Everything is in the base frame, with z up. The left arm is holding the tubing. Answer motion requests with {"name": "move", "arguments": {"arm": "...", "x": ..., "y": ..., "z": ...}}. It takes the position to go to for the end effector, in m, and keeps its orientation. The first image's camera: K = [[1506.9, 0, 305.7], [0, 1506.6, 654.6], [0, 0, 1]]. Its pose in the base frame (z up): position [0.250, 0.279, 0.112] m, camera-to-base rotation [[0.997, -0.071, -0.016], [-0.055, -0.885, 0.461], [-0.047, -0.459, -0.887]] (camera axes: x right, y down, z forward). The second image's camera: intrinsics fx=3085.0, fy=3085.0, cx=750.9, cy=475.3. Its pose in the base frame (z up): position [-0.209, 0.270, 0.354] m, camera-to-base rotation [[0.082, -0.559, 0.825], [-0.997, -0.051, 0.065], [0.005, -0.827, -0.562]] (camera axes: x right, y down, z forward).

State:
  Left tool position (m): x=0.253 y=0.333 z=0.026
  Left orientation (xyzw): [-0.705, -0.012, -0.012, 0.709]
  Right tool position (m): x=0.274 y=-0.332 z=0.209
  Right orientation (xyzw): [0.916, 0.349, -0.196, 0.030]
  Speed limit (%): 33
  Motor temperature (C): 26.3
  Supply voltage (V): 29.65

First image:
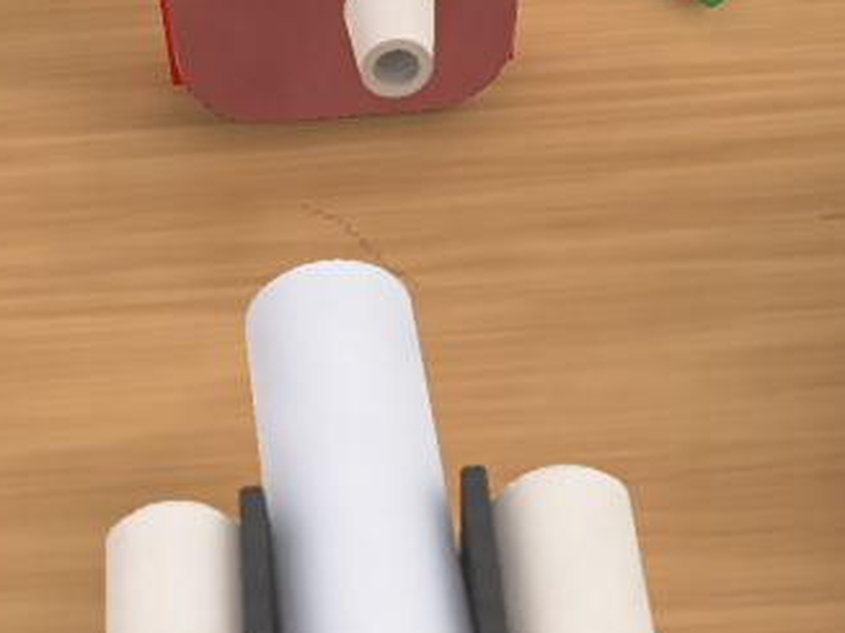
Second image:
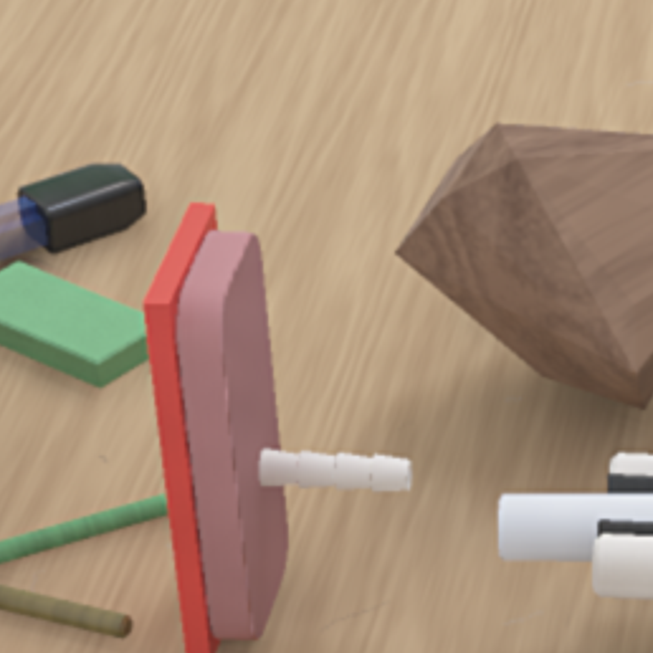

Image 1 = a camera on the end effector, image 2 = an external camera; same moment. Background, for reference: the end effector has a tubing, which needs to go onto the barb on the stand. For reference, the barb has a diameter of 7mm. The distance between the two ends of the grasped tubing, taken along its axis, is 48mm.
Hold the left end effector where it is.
{"name": "move", "arguments": {"arm": "left", "x": 0.253, "y": 0.333, "z": 0.026}}
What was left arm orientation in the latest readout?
[-0.705, -0.012, -0.012, 0.709]
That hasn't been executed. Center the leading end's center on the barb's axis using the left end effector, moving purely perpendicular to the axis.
{"name": "move", "arguments": {"arm": "left", "x": 0.260, "y": 0.333, "z": 0.032}}
